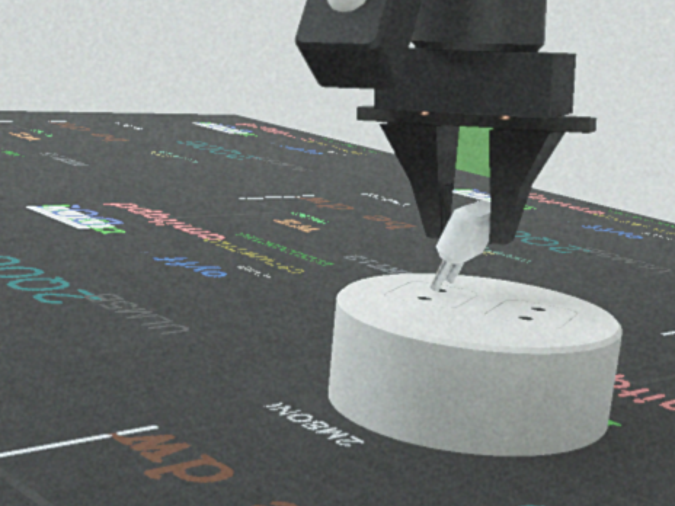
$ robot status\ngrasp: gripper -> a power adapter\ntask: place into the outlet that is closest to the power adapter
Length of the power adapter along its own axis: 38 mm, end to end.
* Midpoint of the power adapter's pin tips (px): (441, 285)
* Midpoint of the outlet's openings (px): (432, 294)
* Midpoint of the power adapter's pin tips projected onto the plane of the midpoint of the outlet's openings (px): (440, 290)
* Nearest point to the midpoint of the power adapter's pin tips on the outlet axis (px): (432, 289)
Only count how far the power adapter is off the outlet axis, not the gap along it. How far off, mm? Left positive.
-3.4 mm
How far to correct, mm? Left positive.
3.4 mm
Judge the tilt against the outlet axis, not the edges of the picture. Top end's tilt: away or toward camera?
toward
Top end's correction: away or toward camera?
away
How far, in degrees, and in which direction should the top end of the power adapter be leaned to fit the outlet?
20° to the left
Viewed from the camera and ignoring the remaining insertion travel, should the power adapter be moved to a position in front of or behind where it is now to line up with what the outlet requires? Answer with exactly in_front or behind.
in_front
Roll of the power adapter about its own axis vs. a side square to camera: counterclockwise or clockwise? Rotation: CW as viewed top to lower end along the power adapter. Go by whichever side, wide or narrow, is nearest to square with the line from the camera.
Clockwise
